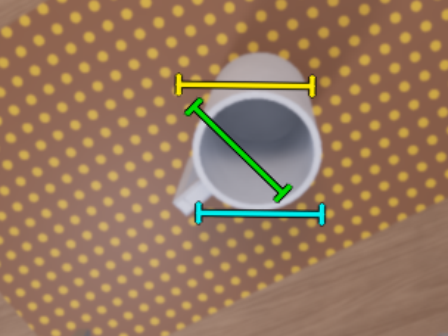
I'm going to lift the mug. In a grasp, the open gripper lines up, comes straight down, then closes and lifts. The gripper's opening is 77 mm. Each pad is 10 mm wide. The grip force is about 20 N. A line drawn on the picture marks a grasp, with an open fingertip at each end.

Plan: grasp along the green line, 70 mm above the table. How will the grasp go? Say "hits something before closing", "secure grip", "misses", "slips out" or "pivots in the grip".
secure grip
